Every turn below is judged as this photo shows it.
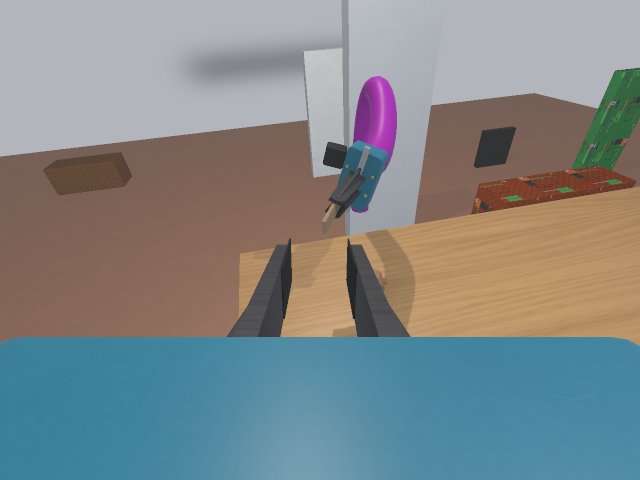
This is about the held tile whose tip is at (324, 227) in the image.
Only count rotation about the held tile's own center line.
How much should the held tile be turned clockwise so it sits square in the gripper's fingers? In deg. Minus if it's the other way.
+17.0

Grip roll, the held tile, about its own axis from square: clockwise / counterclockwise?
Counterclockwise
